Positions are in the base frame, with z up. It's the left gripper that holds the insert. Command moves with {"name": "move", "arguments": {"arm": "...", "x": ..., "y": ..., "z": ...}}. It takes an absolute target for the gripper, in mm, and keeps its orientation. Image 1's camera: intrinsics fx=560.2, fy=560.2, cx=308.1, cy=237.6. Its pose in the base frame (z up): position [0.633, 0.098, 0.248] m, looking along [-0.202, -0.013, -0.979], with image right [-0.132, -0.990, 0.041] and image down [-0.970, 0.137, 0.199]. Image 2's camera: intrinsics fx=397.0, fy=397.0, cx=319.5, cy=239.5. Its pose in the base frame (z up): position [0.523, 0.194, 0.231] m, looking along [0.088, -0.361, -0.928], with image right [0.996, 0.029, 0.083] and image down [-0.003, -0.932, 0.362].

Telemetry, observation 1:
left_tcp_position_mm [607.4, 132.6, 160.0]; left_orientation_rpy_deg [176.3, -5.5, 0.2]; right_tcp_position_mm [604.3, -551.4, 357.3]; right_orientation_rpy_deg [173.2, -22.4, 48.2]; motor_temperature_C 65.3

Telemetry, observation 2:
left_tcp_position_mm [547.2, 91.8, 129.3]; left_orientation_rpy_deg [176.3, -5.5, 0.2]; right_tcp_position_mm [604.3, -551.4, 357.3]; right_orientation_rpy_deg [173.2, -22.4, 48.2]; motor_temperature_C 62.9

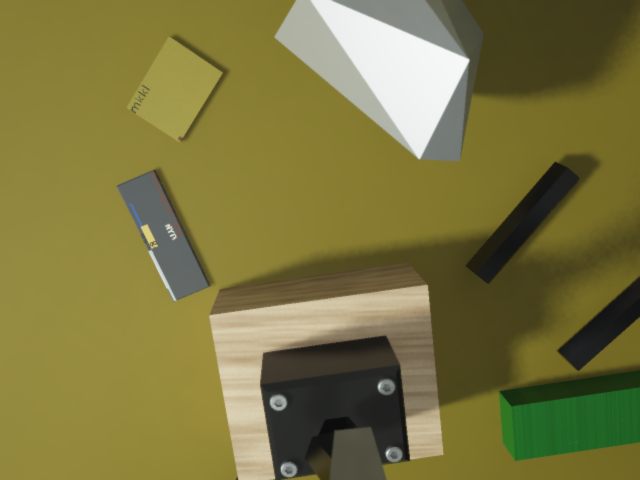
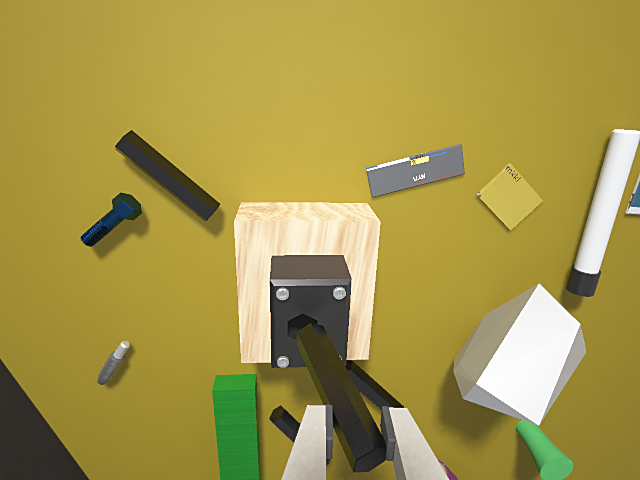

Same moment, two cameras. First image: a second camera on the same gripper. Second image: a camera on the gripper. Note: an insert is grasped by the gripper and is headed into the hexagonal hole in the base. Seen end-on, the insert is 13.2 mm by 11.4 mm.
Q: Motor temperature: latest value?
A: 62.9 C

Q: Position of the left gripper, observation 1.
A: [607.4, 132.6, 160.0]

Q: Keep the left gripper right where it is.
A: {"name": "move", "arguments": {"arm": "left", "x": 547.2, "y": 91.8, "z": 129.3}}

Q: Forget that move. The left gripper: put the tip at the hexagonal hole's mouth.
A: {"name": "move", "arguments": {"arm": "left", "x": 544.9, "y": 86.6, "z": 117.2}}
